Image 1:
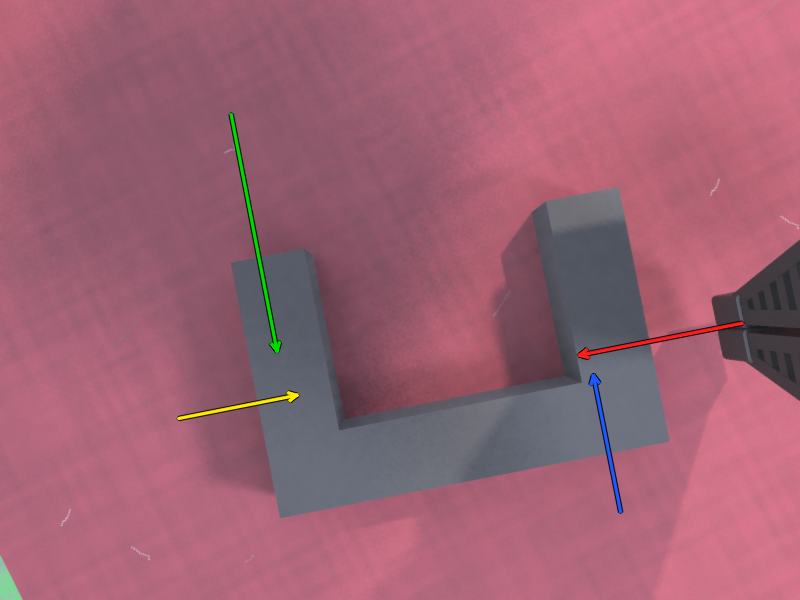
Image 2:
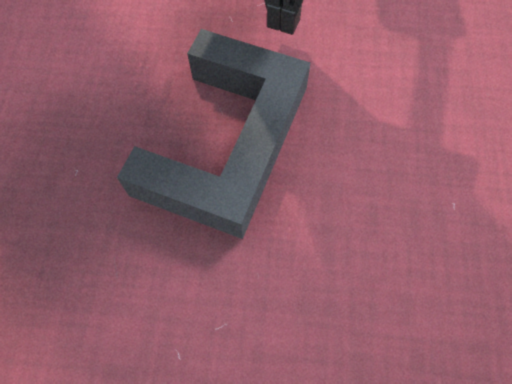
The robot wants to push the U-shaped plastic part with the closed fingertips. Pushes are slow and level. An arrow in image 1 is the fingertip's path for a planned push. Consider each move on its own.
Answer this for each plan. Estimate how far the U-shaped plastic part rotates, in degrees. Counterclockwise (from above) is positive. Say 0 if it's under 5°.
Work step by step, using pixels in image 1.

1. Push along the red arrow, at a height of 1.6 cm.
Center of mass: (452, 378)
Path: (742, 323) to (579, 355)
The line of the push goes through the center of mass.
That leaves almost no lever to turn it.
Answer: 0

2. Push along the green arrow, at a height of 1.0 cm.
Center of mass: (452, 378)
Path: (231, 114) to (277, 351)
Looking along the push, its line passes 4.1 cm right of the center of mass.
Pushing on the right turns it counterclockwise.
Answer: 21

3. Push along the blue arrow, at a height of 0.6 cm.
Center of mass: (452, 378)
Path: (620, 511) to (593, 375)
Looking along the push, its line passes 3.4 cm right of the center of mass.
Pushing on the right turns it counterclockwise.
Answer: 20
